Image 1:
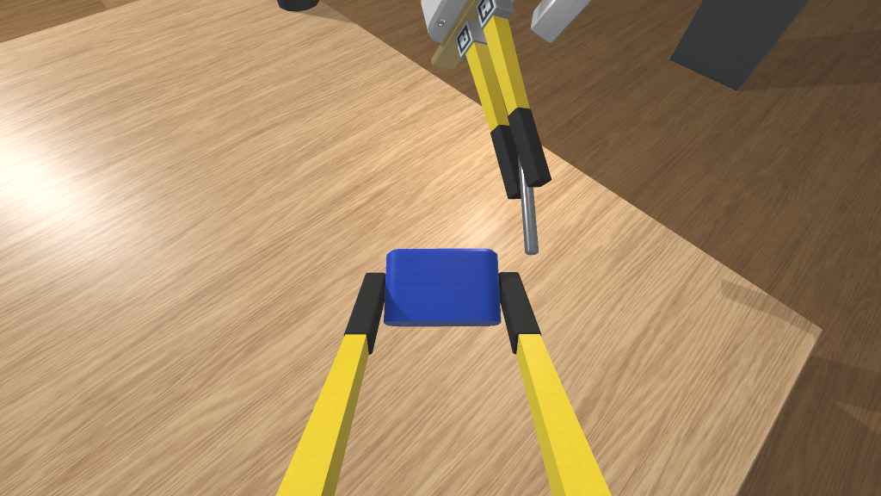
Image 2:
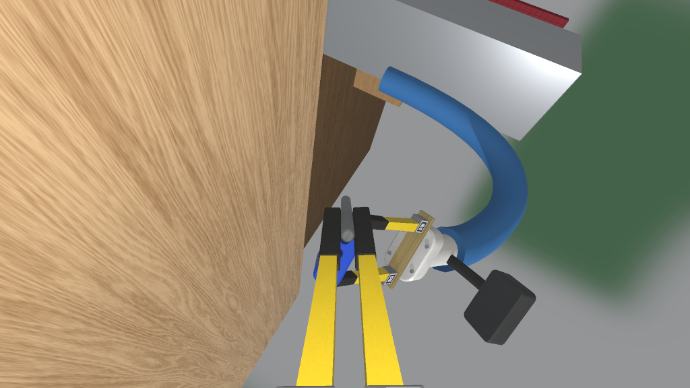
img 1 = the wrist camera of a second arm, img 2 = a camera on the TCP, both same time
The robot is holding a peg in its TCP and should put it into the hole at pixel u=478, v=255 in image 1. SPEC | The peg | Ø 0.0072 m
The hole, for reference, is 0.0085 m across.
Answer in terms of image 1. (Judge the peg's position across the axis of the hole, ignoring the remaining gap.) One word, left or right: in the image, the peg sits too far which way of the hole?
right
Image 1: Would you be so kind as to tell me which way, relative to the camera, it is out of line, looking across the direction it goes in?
Away from the camera
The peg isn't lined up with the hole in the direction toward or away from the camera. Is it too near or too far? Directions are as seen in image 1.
Too far
